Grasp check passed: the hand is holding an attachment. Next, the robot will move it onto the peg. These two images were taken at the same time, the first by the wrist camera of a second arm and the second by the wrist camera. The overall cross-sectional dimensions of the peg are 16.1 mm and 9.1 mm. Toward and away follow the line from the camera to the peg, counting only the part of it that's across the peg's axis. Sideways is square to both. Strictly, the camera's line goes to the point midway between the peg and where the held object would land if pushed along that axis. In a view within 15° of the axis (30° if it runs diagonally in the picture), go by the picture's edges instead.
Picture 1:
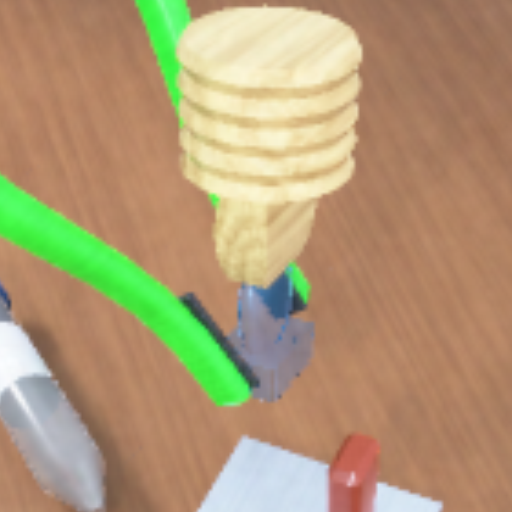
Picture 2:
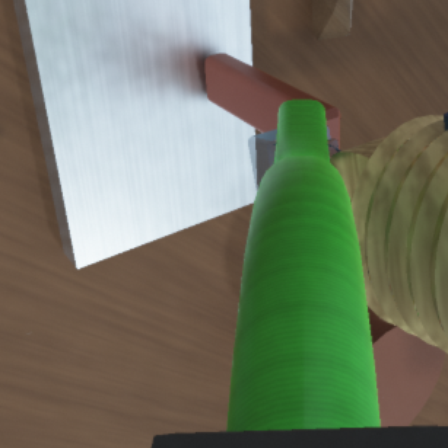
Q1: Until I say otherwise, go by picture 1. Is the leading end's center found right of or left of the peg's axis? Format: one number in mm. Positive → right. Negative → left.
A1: -21.6

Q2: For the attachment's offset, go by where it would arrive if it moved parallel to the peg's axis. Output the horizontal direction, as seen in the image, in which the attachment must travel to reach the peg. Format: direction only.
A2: right

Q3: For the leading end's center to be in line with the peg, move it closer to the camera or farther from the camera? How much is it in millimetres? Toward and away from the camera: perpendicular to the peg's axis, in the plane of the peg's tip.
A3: 13.2 mm closer

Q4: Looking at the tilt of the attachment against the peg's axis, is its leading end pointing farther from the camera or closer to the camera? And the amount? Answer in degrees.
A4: 14° closer

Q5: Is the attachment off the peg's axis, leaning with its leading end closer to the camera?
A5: yes

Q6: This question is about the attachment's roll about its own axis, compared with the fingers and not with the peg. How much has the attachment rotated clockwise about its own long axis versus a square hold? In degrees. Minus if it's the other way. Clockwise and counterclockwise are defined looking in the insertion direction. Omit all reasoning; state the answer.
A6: 0

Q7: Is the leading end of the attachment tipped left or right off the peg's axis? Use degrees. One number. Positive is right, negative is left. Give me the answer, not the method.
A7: -3

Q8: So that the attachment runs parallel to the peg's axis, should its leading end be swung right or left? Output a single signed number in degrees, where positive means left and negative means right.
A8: -3
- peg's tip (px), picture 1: [354, 453]
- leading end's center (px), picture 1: [263, 371]
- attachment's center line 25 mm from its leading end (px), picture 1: [265, 268]
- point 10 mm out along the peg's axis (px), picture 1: [355, 424]
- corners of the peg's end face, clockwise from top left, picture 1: [353, 432], [372, 439], [354, 474], [334, 468]
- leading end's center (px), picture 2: [285, 176]
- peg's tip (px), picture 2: [331, 139]
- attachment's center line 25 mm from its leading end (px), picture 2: [351, 198]
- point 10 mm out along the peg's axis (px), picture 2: [356, 153]
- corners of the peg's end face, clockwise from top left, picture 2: [324, 121], [339, 116], [338, 157], [324, 162]
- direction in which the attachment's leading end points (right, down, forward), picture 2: [-0.59, -0.15, 0.79]
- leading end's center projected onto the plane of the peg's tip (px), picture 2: [251, 154]
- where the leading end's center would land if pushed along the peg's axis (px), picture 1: [266, 413]

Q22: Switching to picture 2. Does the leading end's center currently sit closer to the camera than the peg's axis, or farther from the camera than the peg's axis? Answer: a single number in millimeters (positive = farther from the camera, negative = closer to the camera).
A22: -21.3
